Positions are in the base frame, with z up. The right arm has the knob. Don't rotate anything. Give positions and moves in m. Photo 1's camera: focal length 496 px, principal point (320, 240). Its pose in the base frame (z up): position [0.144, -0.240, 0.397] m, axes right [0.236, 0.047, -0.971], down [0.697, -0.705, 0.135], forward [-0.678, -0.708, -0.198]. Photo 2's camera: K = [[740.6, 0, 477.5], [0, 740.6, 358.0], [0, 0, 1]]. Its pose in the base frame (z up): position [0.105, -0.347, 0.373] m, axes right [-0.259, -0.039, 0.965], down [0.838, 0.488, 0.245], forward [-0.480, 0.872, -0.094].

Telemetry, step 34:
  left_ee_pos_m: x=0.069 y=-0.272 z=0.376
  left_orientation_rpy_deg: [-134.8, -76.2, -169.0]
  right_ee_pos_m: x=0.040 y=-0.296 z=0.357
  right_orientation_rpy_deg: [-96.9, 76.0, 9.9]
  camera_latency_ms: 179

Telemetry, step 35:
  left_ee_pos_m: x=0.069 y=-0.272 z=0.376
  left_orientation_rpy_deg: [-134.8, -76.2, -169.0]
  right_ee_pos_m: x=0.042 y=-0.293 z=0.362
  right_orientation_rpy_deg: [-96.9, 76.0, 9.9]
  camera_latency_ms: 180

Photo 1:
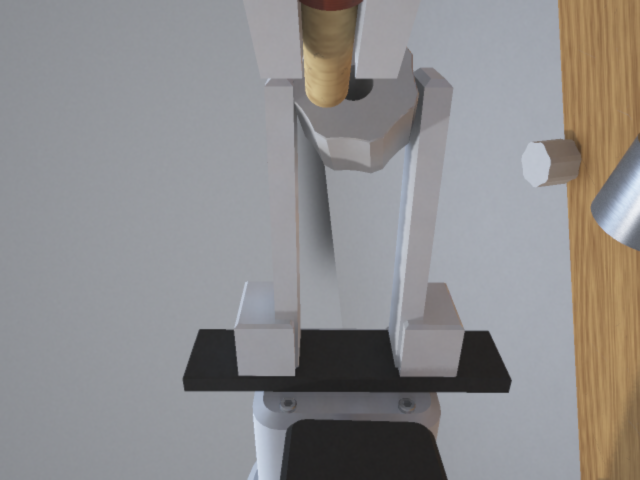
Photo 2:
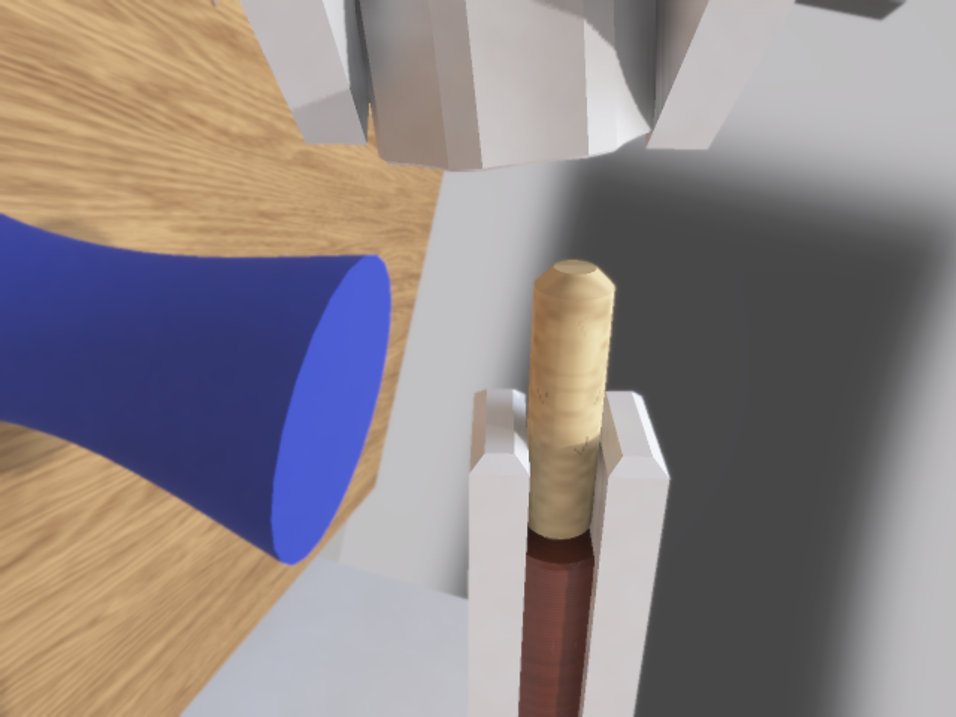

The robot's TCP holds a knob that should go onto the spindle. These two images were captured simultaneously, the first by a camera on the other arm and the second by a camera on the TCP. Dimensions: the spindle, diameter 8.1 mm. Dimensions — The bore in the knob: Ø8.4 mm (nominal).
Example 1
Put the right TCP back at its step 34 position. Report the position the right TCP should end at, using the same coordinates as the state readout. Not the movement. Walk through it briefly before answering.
Now at x=0.042 y=-0.293 z=0.362
Move by x=-0.002 y=-0.003 z=-0.005
x: 0.042 - 0.002 = 0.040
y: -0.293 - 0.003 = -0.296
z: 0.362 - 0.005 = 0.357
Answer: x=0.040 y=-0.296 z=0.357

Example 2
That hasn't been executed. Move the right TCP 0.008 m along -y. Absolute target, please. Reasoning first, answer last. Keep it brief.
Now at x=0.042 y=-0.293 z=0.362
Move by x=0.000 y=-0.008 z=0.000
x: 0.042 + 0.000 = 0.042
y: -0.293 - 0.008 = -0.301
z: 0.362 + 0.000 = 0.362
Answer: x=0.042 y=-0.301 z=0.362
